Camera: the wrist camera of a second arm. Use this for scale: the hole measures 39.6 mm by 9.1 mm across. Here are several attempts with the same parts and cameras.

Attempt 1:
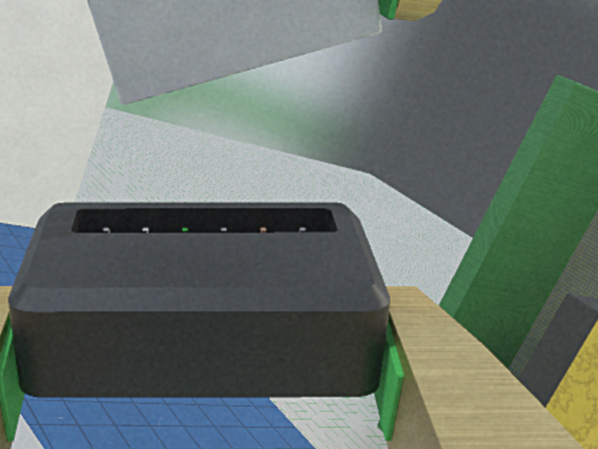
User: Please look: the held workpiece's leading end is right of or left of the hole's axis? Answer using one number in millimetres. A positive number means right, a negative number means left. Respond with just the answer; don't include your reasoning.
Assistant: 6.0

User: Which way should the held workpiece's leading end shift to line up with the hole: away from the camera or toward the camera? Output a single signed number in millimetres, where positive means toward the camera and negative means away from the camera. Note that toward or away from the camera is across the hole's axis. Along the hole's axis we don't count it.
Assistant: 8.9

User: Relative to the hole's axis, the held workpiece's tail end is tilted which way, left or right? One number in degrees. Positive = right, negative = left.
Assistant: -14
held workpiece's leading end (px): (247, 60)

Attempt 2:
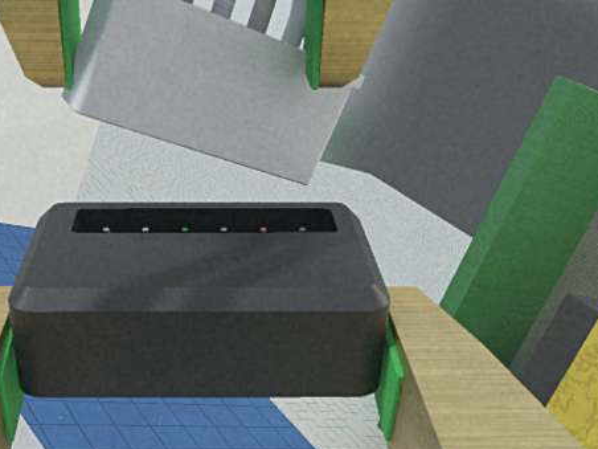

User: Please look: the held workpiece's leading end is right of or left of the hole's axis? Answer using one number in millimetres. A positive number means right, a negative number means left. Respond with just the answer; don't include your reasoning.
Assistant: -2.0

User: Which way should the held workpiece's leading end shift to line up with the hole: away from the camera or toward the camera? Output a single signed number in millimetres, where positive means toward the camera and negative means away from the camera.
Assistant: 0.9

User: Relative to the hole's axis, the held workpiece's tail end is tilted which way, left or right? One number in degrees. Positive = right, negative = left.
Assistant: 22
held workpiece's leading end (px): (190, 144)

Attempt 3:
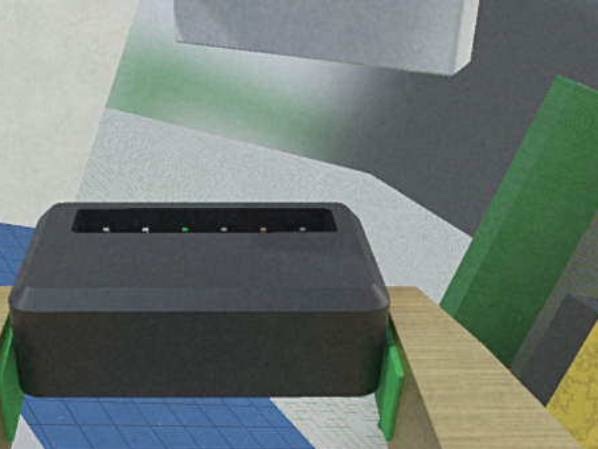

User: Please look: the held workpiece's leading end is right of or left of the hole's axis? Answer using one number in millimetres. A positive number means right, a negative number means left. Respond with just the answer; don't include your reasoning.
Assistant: 14.8

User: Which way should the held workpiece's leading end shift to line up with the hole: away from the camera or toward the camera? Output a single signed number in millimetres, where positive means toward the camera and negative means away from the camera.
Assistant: -3.6

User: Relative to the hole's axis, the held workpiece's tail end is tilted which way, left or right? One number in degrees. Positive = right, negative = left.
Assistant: 0
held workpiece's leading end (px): (314, 51)

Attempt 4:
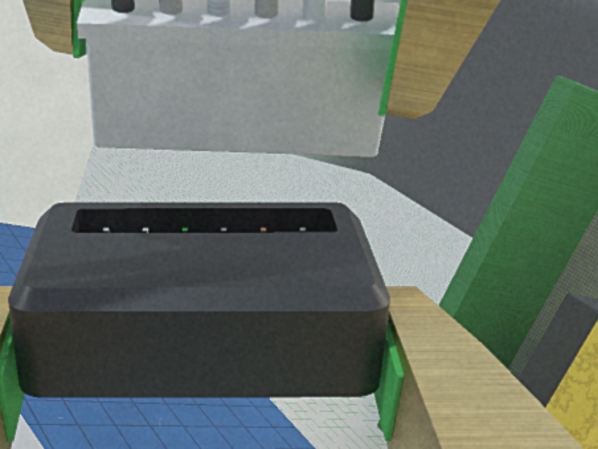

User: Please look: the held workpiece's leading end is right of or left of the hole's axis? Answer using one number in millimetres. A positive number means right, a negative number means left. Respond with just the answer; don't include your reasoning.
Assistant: 4.4

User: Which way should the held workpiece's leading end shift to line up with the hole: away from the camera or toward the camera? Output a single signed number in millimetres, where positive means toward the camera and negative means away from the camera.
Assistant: -3.3

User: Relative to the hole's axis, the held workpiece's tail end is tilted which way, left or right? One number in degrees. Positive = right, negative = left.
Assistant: 2
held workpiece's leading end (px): (235, 136)

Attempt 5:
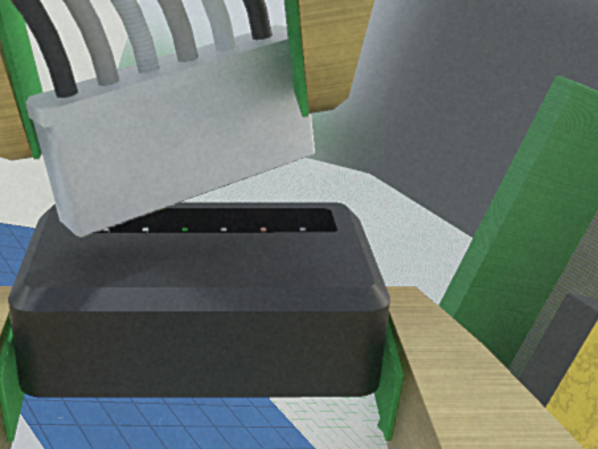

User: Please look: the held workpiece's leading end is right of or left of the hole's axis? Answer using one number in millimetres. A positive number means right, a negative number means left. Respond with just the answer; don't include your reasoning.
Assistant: -2.0

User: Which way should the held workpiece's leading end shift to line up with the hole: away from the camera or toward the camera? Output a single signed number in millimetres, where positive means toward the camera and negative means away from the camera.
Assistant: -1.2

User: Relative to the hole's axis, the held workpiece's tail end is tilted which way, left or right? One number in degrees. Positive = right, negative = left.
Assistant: -9
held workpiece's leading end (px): (191, 186)

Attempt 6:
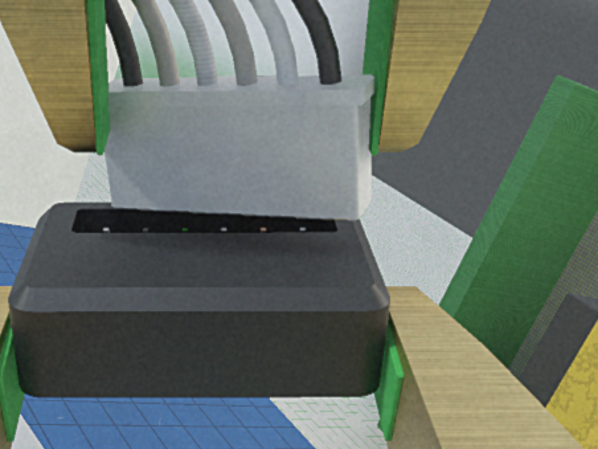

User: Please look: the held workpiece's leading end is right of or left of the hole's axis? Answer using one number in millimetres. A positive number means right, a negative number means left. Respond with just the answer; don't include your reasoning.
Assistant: 5.0

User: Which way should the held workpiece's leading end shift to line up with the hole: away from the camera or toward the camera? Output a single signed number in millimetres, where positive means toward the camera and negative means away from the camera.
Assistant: 0.1

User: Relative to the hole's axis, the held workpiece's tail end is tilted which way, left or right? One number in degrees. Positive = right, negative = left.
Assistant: -6
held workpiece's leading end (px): (237, 205)

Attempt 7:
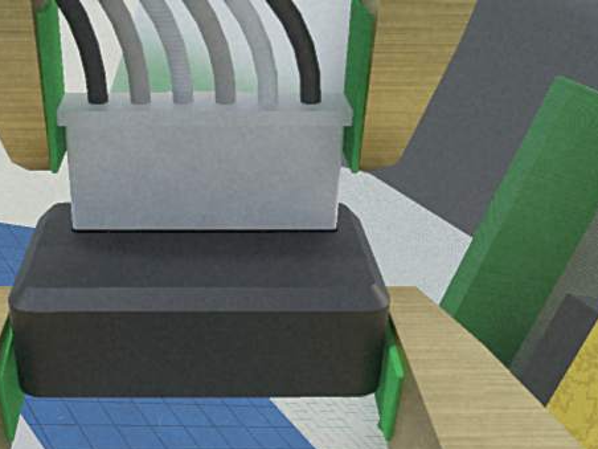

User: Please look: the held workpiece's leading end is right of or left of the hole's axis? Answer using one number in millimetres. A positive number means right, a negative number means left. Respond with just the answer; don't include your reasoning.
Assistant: 0.0

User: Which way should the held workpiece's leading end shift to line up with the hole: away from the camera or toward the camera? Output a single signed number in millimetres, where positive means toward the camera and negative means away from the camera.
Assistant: 0.0

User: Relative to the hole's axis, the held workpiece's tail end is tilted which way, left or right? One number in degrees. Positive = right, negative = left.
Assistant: 0
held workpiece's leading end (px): (204, 219)

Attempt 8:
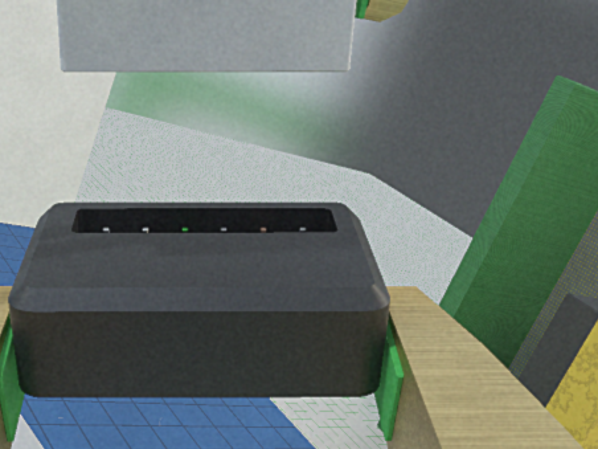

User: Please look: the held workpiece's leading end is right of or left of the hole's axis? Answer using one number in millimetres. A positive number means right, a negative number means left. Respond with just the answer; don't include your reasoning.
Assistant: 0.0

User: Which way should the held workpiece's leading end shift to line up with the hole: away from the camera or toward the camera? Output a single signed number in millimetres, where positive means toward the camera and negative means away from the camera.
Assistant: -0.2

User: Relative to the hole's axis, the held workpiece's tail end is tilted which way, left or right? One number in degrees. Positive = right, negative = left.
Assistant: 1
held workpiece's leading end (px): (204, 65)
